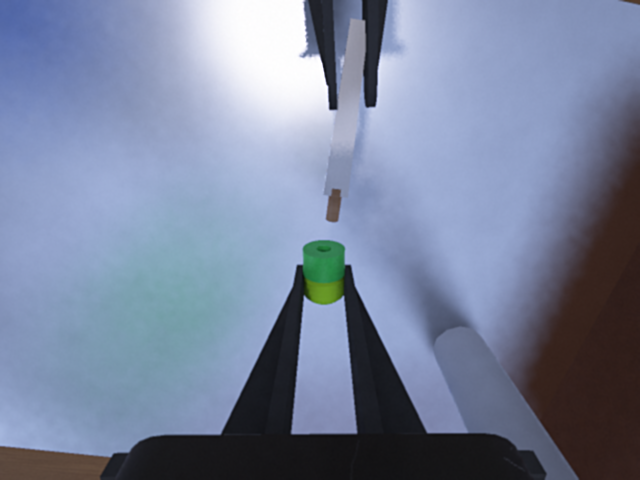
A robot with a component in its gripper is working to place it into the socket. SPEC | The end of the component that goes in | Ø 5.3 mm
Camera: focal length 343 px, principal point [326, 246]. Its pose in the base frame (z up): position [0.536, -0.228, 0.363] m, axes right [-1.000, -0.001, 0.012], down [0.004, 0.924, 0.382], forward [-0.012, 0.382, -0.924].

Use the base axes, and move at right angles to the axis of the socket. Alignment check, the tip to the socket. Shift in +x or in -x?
+x

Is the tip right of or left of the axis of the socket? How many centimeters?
Right, 0.3 cm

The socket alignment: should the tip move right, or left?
Left

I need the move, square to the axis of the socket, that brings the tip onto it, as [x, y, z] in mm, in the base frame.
[3.3, 0.0, -0.9]

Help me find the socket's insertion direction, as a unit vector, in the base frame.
[0.00, 1.00, -0.05]

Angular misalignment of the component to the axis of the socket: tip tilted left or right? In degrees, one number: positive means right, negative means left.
-7

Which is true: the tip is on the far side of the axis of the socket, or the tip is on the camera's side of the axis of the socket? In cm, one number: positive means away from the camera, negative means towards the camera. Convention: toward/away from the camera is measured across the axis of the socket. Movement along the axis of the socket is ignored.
-0.1

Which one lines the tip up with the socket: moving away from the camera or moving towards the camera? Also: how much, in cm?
Away, 0.1 cm

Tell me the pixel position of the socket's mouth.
[323, 248]

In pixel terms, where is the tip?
[331, 220]

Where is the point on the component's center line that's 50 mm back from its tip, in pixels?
[350, 86]

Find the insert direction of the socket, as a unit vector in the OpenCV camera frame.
[0.00, 0.90, 0.43]

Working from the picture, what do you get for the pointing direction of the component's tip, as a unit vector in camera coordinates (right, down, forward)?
[-0.12, 0.90, 0.42]

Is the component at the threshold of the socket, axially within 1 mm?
No

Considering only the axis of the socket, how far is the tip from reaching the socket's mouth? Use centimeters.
1.3 cm

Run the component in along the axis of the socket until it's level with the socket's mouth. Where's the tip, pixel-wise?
[331, 249]

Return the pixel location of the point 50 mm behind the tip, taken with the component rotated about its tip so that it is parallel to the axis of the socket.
[333, 85]
